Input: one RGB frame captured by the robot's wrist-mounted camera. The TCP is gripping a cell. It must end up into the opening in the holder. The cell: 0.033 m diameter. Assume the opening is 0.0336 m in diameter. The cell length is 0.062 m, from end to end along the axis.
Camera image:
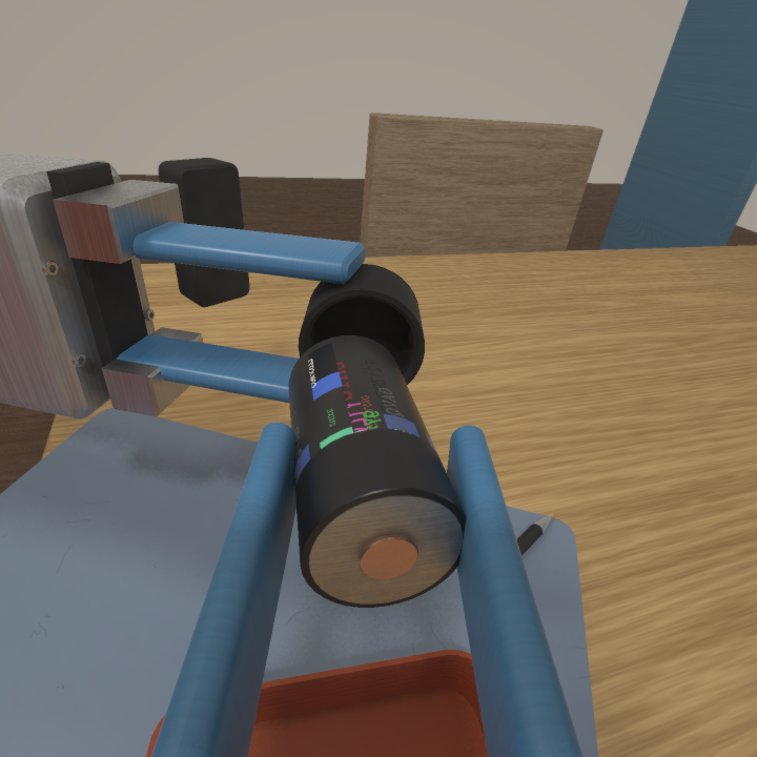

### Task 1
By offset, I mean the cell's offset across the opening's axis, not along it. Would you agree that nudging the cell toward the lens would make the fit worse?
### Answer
No
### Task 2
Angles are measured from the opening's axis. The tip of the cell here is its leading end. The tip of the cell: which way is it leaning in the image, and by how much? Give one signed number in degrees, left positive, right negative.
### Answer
11°
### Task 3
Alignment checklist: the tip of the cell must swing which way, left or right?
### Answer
right
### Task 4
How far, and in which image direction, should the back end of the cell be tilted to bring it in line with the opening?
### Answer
11° to the left
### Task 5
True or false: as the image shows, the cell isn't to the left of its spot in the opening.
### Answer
False
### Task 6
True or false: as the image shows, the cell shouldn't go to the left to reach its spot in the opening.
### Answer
True
